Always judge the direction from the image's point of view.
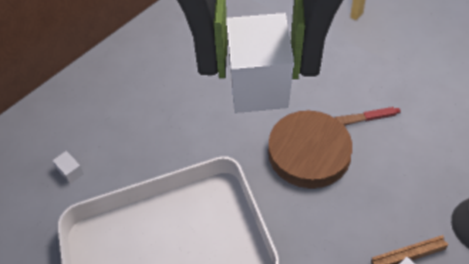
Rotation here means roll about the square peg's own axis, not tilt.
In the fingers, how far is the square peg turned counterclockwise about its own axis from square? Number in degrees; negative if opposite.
7
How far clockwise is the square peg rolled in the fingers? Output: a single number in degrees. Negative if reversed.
-7
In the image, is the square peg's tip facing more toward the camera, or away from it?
Away
